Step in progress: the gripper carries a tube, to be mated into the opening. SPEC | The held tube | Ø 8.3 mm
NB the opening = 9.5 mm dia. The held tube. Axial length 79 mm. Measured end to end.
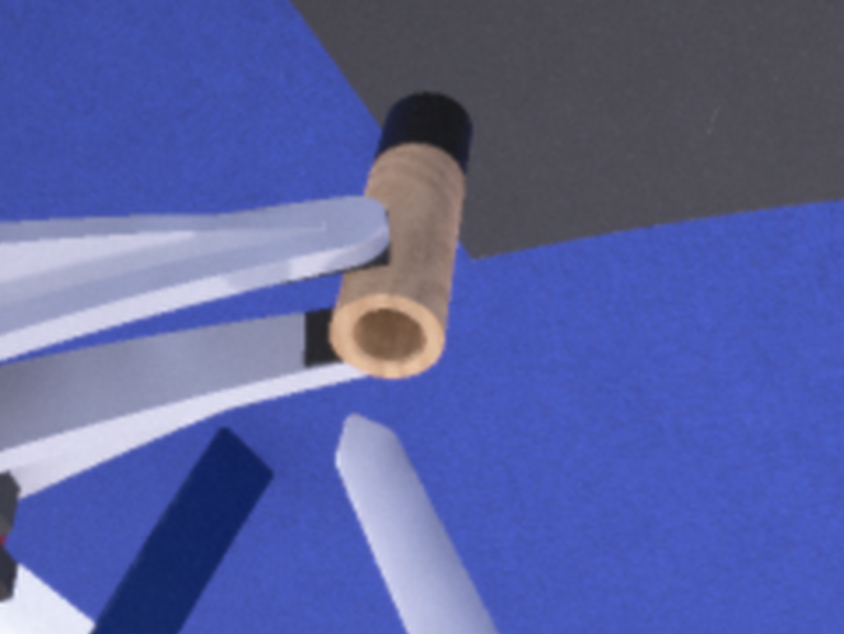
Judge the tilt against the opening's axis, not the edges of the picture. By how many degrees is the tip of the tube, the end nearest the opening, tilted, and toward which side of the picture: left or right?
20° to the left
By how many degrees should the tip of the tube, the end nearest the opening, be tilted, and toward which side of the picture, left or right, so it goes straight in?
20° to the right
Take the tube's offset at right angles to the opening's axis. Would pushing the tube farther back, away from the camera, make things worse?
Yes
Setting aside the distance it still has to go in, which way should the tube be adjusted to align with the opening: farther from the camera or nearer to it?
Nearer
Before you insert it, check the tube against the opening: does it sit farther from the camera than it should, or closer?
Farther
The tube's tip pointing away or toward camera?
away
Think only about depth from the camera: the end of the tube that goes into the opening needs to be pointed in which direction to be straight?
Toward the camera
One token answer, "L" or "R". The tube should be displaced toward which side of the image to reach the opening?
R
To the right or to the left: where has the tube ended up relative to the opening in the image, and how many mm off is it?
To the left, 2 mm
